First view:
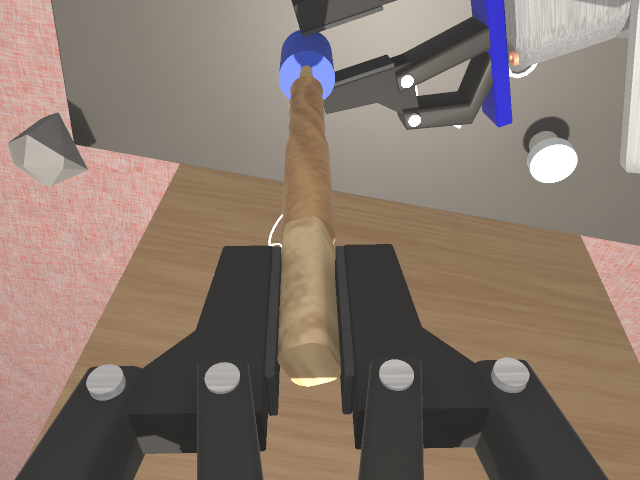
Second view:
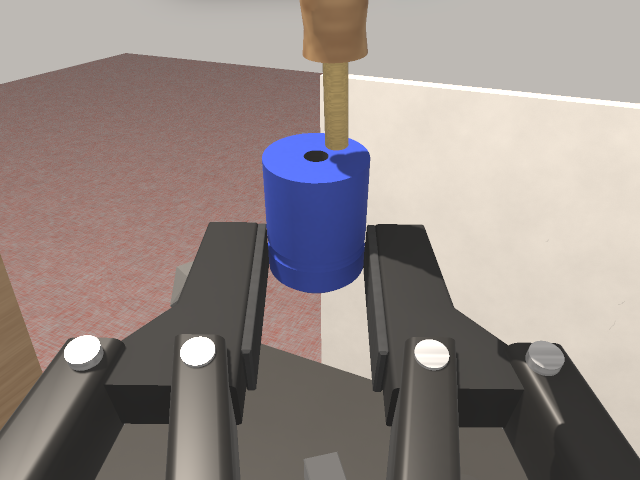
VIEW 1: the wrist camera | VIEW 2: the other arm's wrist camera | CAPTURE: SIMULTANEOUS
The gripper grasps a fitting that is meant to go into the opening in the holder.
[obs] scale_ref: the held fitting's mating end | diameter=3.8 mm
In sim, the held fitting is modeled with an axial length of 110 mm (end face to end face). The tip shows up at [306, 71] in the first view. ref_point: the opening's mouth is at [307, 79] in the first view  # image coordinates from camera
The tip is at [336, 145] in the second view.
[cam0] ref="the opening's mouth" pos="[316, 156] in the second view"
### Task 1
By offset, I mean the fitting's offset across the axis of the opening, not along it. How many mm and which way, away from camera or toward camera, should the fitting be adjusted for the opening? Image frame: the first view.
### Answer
3.4 mm away from the camera.

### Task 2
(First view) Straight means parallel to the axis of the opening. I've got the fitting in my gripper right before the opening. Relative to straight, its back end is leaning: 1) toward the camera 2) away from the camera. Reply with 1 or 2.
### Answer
2
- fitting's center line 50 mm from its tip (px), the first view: [307, 156]
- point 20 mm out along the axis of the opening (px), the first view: [307, 105]
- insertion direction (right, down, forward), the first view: [-0.03, -0.62, 0.79]
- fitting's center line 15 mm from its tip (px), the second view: [335, 50]
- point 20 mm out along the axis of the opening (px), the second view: [315, 29]
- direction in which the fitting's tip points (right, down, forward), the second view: [0.04, 0.81, 0.58]
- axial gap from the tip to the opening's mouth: 2.3 mm
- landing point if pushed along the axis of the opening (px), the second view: [336, 158]
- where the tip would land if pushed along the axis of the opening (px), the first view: [306, 68]

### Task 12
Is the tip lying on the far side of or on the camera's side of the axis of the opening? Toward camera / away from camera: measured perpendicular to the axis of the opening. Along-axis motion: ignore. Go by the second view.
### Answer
camera's side

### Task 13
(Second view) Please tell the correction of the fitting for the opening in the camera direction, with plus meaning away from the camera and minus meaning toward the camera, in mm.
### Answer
+0.7 mm
